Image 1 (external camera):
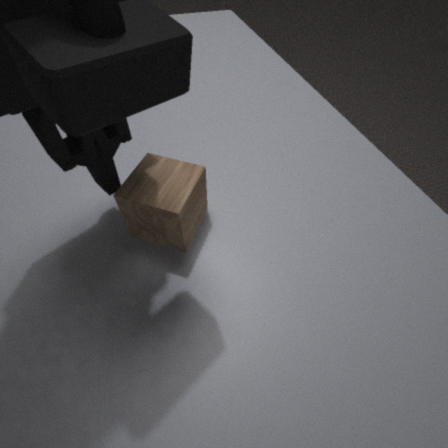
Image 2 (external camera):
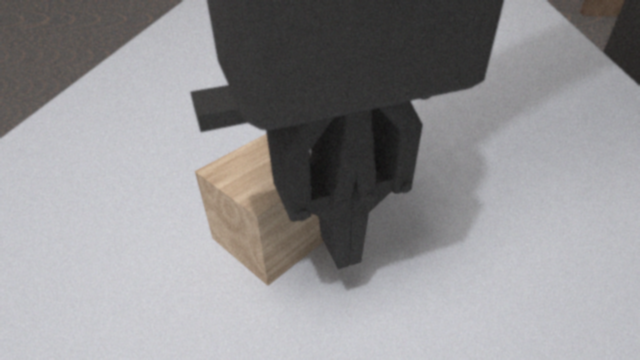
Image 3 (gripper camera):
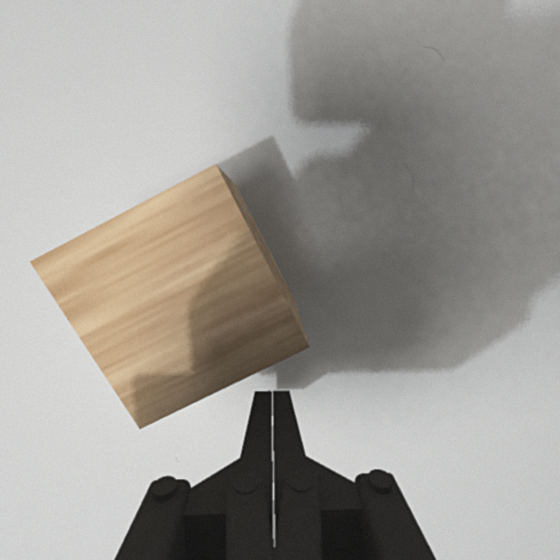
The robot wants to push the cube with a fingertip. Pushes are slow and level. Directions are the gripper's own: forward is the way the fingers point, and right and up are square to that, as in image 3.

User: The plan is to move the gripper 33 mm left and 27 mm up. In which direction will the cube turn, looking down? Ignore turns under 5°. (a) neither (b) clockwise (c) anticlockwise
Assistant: b

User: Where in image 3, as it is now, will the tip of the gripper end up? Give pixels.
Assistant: (158, 342)

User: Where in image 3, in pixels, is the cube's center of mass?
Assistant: (197, 286)

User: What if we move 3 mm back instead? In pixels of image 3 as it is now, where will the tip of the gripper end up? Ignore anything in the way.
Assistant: (272, 427)

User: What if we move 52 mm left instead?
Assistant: (103, 426)

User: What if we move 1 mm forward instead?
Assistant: (272, 419)
